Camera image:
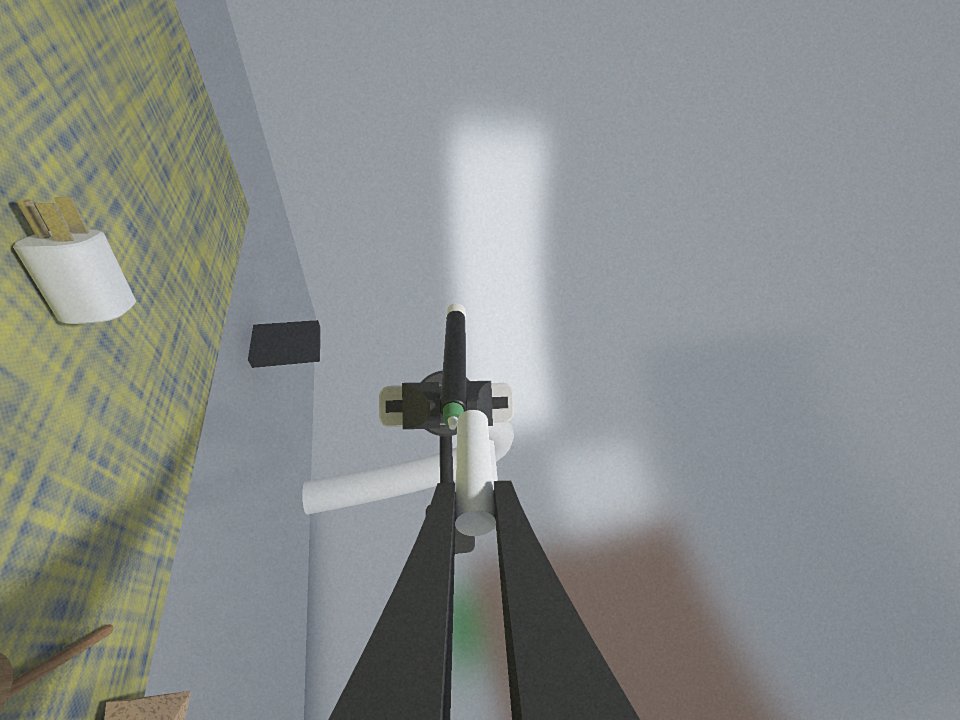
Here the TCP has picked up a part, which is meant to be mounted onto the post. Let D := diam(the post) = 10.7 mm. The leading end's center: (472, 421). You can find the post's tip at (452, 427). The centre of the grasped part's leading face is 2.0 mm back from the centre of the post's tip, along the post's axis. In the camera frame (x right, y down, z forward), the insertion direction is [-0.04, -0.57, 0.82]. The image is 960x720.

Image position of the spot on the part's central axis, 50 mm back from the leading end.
(475, 510)
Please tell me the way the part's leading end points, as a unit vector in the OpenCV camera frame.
[-0.04, -0.52, 0.85]
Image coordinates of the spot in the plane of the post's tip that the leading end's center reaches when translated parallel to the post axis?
(472, 418)
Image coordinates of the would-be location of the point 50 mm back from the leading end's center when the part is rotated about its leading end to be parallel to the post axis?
(475, 515)
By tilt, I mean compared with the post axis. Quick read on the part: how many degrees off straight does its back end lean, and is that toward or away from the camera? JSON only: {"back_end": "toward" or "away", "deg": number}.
{"back_end": "toward", "deg": 4}
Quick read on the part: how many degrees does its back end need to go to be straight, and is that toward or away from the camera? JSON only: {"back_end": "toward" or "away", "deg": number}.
{"back_end": "away", "deg": 4}
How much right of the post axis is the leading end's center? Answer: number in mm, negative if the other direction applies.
+10
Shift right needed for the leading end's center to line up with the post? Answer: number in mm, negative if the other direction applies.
-10
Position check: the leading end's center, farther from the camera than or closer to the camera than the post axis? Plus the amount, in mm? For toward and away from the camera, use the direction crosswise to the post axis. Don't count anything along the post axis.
Closer, 6 mm
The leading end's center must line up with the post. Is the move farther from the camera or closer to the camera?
Farther
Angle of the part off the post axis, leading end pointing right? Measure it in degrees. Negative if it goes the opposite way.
0
